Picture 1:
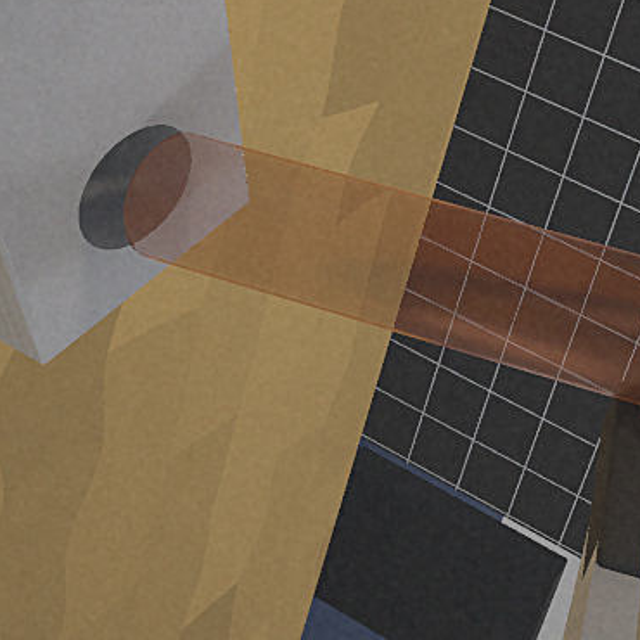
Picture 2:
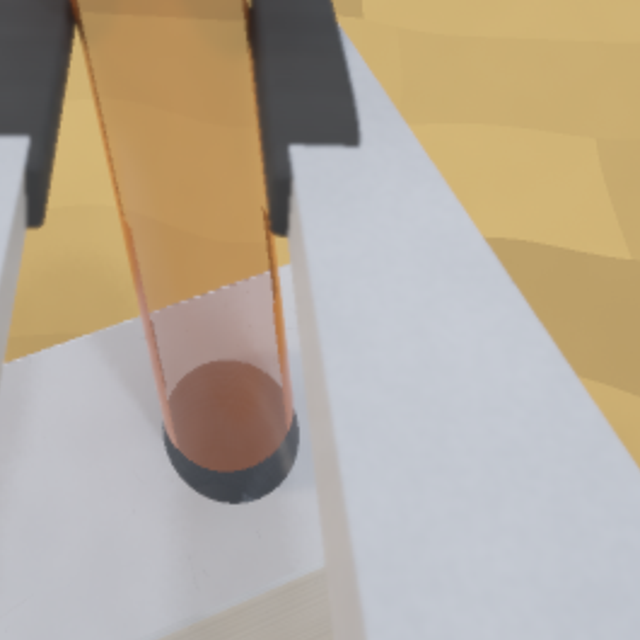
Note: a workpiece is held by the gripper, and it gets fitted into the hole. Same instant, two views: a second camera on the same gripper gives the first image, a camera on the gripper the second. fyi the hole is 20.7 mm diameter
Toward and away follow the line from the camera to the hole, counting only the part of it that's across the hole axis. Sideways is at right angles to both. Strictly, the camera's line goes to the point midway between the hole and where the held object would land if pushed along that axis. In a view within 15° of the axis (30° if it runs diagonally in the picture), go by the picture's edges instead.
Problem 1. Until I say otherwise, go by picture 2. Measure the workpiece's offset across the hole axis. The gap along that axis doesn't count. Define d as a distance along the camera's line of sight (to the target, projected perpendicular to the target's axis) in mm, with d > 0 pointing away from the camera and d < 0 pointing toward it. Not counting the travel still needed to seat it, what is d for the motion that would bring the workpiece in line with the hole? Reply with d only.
-1

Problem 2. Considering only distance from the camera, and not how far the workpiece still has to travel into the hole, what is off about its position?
It is too far from the camera

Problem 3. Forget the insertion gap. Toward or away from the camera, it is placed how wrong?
Too far away from the camera

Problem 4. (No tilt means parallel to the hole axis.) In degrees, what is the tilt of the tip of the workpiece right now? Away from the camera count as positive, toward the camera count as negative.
-4°

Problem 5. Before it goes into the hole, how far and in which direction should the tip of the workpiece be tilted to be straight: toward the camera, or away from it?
4° away from the camera

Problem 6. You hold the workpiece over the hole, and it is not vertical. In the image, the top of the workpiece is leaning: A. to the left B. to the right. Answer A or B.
A

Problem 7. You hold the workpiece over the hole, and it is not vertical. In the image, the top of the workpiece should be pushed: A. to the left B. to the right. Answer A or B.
B

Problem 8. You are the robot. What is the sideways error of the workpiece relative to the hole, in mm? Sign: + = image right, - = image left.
-1 mm

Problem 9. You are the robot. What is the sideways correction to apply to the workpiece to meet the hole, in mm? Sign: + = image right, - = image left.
+1 mm

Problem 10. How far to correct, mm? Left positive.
-1 mm
